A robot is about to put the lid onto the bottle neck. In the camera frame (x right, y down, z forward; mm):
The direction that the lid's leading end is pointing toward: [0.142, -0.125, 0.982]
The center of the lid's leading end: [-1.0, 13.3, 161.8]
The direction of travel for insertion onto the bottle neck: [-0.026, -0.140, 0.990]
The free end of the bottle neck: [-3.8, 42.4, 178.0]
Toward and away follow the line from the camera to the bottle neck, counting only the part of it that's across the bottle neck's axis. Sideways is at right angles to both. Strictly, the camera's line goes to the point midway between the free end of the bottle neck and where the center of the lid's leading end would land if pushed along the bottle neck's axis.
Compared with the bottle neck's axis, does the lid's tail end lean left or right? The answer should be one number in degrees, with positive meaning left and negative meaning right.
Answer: 10
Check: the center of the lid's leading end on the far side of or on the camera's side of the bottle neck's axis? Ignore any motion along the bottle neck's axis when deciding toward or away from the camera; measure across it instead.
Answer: Camera's side
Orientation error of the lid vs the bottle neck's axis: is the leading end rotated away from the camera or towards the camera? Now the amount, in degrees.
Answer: Away, 1°
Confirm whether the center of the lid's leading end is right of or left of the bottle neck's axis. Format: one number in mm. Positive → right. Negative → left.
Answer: 3.6
